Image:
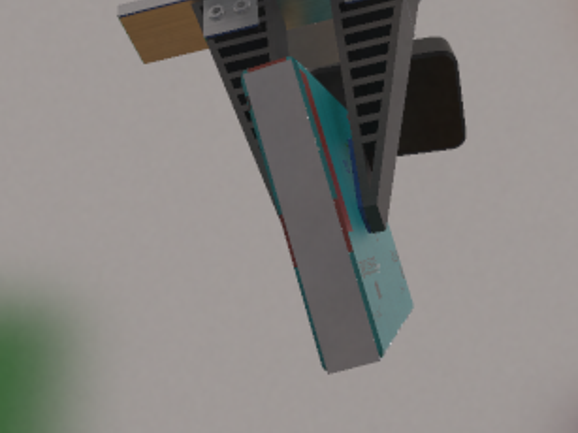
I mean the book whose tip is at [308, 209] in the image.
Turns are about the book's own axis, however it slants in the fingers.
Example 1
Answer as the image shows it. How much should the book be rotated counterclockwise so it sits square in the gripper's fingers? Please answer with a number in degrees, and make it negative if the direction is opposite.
-5
